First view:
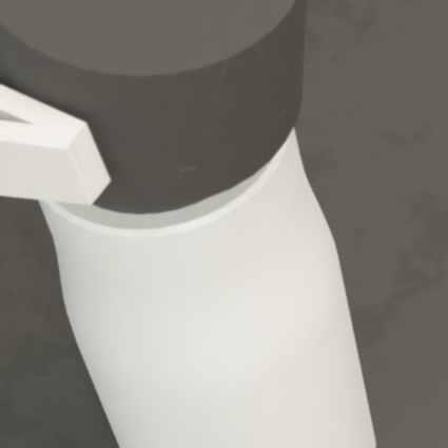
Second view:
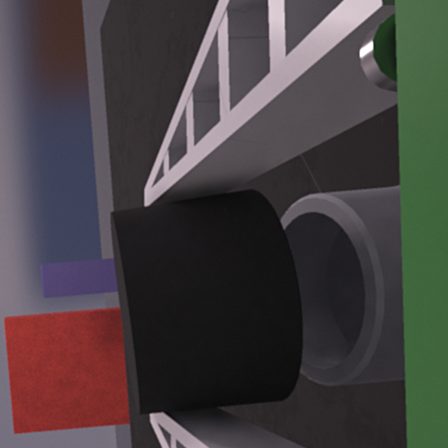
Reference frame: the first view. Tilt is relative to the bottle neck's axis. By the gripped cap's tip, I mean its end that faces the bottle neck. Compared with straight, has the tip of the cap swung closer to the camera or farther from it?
farther
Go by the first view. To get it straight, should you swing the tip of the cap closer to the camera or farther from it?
closer
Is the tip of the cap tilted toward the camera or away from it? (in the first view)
away
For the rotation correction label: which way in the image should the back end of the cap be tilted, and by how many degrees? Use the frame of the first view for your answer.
Left, 8.6°
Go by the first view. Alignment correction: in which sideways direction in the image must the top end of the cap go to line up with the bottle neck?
Left
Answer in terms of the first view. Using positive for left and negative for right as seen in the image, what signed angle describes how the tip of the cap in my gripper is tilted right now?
8.6°
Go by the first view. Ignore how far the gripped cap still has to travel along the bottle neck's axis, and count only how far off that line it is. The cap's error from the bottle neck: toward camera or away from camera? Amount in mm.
Toward camera, 1 mm.
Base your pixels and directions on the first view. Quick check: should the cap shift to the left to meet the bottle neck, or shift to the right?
It should shift to the left.
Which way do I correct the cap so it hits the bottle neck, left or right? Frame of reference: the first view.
left
